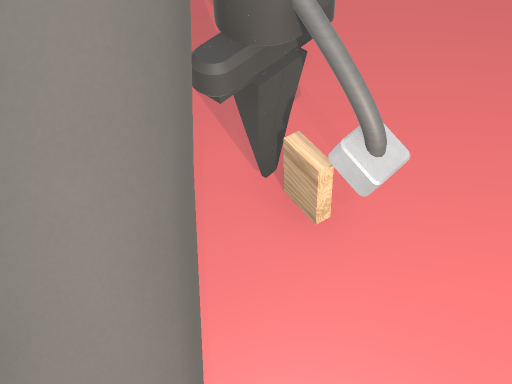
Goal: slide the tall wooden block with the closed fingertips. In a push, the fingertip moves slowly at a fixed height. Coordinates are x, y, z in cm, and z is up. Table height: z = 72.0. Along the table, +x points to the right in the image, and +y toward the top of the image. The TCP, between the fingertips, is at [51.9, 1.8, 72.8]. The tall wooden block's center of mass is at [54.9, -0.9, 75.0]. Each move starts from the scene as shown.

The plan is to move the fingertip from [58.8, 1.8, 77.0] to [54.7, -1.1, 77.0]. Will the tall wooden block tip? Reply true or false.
true

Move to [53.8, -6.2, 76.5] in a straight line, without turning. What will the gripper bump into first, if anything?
The tall wooden block

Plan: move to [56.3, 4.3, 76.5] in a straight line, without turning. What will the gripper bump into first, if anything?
Nothing

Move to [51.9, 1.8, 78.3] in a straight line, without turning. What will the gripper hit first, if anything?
Nothing
